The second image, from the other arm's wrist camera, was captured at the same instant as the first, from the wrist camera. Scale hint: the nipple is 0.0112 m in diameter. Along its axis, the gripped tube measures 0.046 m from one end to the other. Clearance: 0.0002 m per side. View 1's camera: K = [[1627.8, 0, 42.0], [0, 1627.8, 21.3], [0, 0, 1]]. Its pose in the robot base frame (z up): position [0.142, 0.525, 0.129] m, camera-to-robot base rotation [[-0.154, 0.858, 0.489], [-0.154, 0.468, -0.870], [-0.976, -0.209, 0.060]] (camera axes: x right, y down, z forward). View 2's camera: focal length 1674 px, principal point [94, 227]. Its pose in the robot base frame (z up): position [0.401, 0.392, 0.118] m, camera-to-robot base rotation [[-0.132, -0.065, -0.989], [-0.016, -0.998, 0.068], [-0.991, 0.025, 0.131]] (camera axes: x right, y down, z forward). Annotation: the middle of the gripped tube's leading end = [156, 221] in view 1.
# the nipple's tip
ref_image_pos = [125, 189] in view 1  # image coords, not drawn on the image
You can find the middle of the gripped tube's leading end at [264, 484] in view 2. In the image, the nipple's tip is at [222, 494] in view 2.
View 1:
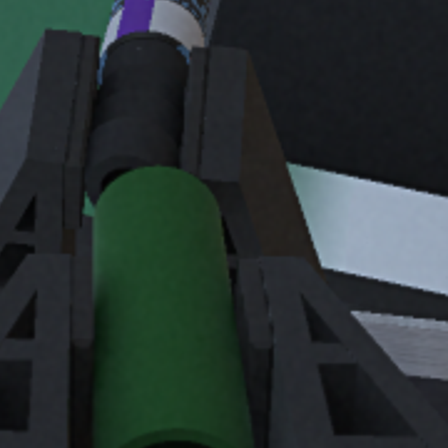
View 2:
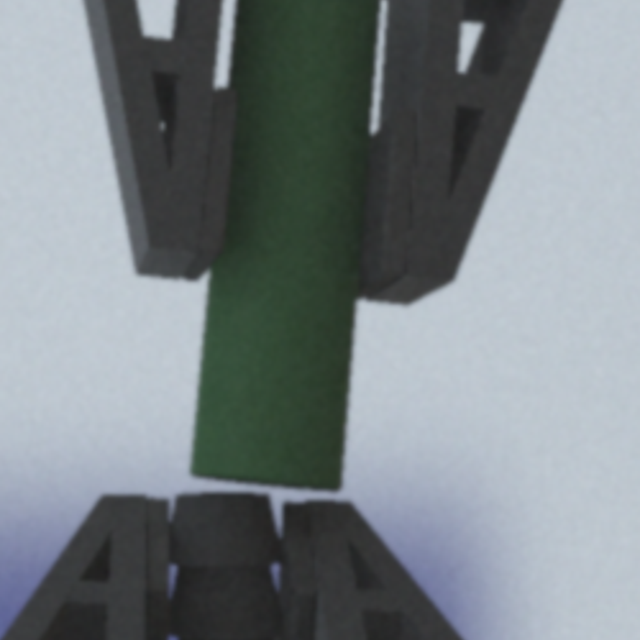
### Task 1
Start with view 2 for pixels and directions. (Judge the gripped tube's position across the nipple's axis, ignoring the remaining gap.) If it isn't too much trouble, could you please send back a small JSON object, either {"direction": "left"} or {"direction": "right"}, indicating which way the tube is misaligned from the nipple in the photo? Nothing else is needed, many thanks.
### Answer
{"direction": "right"}
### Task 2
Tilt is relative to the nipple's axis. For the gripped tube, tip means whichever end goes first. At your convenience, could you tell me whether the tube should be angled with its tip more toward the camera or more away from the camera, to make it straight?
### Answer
Away
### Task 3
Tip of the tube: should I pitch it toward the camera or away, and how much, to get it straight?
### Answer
Away, 5°
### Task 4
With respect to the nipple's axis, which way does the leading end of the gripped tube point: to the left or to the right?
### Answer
left
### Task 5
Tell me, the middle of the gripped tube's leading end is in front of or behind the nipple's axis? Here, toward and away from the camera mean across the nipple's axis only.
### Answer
in front
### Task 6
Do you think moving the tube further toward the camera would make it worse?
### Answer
Yes
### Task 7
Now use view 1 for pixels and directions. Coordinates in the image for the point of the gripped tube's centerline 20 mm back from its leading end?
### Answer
[163, 322]
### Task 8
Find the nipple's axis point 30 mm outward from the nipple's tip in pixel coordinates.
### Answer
[92, 360]
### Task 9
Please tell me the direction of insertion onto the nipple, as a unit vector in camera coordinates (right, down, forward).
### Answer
[0.15, -0.44, 0.89]
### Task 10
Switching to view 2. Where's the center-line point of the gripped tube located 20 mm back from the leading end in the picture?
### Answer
[284, 268]
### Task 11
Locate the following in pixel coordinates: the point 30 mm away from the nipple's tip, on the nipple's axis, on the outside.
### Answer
[216, 173]
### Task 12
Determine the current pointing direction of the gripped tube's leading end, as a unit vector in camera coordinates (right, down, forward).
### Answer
[-0.11, 0.98, -0.17]
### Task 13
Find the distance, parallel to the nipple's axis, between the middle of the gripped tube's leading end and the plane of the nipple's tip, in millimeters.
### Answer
1.0 mm
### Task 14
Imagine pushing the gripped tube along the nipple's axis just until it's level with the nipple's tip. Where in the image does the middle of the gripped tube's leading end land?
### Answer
[265, 495]
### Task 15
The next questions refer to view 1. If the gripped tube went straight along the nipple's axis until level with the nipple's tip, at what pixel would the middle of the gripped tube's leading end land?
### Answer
[157, 216]
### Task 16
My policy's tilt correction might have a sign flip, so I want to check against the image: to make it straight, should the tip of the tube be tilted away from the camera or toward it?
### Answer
The tip should be tilted toward the camera.
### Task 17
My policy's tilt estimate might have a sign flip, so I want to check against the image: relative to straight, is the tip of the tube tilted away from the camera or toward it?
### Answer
The tip is tilted away from the camera.
